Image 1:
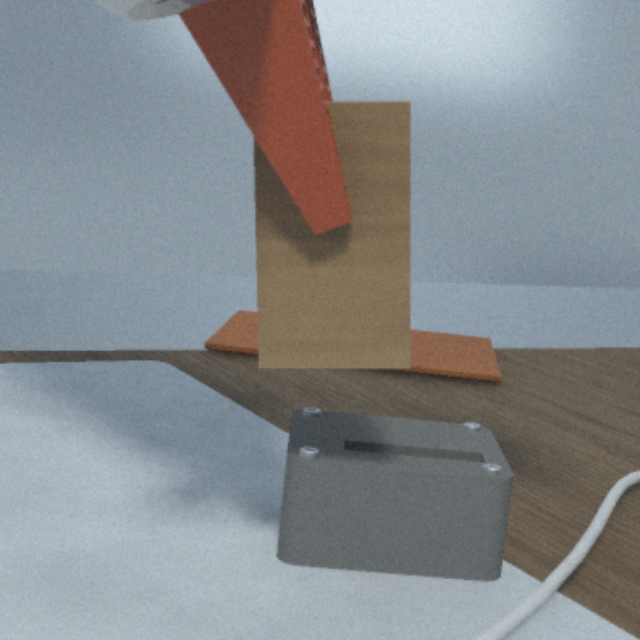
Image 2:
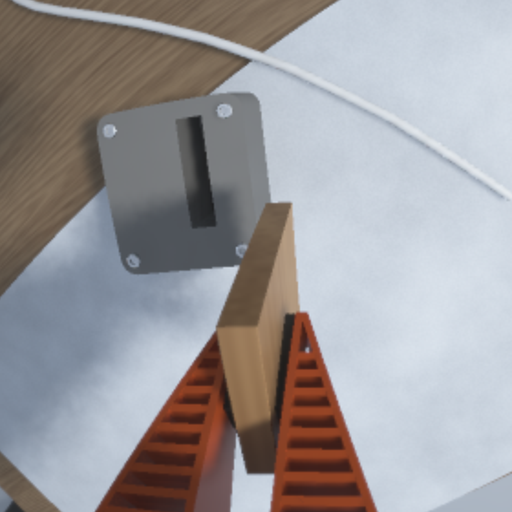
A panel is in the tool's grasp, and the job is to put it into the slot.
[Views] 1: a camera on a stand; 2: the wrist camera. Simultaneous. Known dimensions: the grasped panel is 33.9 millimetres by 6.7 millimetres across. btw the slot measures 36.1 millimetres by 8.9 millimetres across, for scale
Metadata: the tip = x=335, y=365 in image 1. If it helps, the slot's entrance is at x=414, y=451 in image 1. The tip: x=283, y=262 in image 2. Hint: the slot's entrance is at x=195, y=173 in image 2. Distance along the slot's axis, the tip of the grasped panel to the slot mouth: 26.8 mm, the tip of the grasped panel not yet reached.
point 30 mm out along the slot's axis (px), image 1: x=427, y=336
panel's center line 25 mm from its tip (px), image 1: x=334, y=256
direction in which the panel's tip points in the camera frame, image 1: [0.00, 0.98, 0.18]
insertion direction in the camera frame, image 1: [-0.11, 0.99, 0.13]
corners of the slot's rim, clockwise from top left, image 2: x=175, y=119, x=201, y=115, x=217, y=226, x=191, y=228
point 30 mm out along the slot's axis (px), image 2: x=159, y=192
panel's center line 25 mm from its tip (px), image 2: x=272, y=309
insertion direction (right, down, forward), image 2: [0.01, -0.41, 0.91]
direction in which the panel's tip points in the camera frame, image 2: [-0.04, -0.51, 0.86]
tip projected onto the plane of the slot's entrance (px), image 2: x=297, y=234
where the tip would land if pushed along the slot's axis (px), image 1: x=323, y=479

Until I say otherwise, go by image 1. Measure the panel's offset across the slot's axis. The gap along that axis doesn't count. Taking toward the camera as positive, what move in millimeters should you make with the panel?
-32.0 mm

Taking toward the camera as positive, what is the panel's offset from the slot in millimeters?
32.0 mm

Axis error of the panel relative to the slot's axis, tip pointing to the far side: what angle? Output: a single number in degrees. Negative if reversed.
3.0

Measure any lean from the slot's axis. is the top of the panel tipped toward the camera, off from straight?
yes

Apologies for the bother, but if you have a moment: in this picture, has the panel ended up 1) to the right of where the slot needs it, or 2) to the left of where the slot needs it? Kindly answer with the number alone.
2

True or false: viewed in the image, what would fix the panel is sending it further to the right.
True

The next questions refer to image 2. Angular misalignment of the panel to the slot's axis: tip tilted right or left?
left

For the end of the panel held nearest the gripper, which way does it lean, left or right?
right
